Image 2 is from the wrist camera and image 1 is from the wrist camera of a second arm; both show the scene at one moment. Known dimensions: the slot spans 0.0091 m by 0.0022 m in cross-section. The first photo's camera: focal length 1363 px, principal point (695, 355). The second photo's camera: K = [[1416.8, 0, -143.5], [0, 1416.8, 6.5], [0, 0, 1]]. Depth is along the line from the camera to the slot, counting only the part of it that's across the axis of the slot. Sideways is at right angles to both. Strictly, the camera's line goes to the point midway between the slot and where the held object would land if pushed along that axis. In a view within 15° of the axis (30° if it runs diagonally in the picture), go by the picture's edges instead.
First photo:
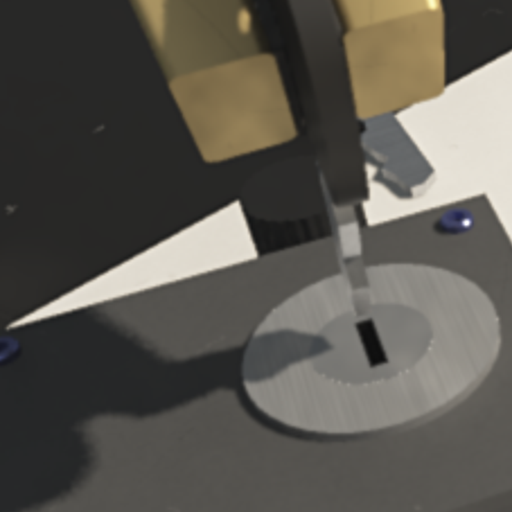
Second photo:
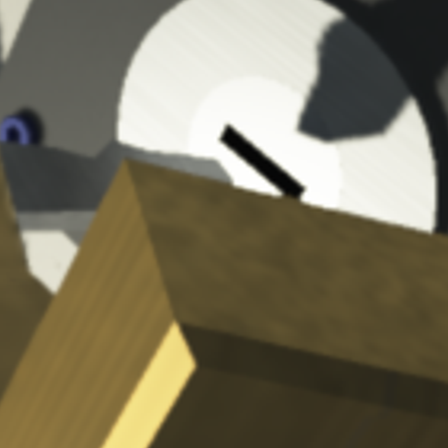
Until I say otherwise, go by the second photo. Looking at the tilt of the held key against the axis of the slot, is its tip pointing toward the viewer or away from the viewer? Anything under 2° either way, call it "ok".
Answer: Toward
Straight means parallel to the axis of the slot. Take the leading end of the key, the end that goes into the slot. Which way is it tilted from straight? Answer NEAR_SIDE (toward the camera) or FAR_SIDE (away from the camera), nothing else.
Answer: NEAR_SIDE
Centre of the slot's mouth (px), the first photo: (371, 342)
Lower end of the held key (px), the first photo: (360, 306)
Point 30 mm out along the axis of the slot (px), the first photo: (309, 130)
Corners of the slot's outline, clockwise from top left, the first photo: (354, 323), (372, 318), (388, 362), (370, 368)
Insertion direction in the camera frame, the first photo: [0.06, 0.74, 0.66]
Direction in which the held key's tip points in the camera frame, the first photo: [-0.09, 0.53, 0.85]
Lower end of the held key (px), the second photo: (222, 177)
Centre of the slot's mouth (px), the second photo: (261, 163)
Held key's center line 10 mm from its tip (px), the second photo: (119, 180)
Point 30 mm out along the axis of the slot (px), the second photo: (17, 247)
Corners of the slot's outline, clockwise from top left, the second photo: (227, 120), (308, 187), (297, 207), (216, 140)
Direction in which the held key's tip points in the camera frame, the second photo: [0.92, 0.03, 0.40]
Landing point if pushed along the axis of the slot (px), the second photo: (262, 163)
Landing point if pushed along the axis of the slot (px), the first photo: (371, 342)
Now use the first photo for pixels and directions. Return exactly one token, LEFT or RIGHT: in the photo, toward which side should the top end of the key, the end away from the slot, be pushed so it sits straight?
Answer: LEFT
